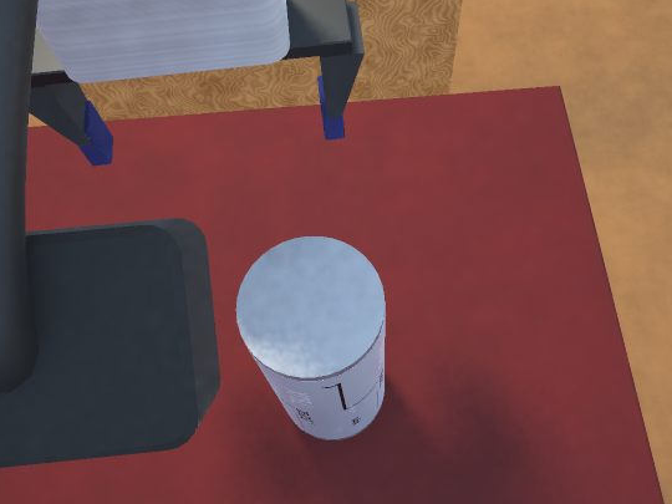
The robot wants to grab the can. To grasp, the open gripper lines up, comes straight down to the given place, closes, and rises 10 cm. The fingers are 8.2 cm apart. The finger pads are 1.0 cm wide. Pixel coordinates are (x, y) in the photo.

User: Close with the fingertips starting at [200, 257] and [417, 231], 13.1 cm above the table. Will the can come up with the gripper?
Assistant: No
